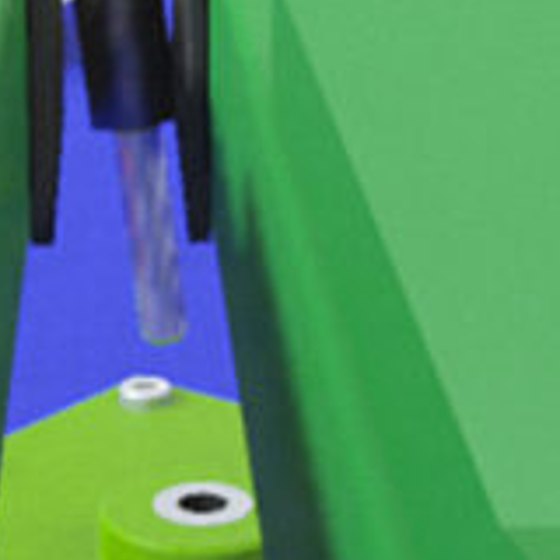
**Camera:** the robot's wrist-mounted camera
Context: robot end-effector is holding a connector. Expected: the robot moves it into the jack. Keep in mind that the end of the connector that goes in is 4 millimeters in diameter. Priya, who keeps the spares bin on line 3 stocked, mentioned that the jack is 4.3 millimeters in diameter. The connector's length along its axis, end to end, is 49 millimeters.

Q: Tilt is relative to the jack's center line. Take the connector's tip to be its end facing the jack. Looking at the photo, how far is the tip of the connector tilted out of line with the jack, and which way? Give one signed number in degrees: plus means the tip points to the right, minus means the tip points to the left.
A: 7°

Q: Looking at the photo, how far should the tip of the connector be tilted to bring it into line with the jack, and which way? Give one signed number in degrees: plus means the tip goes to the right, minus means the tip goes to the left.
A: -7°

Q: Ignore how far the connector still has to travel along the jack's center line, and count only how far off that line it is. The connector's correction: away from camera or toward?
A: Toward the camera.

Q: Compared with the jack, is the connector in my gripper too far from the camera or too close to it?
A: It's too far from the camera.

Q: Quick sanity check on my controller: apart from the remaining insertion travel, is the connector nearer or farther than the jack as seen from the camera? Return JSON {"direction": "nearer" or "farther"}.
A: {"direction": "farther"}

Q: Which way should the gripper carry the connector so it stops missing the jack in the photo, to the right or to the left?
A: It should carry it to the right.

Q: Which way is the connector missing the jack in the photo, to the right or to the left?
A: It's missing it to the left.

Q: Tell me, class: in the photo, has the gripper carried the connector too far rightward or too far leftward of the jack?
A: It has carried it too far leftward.
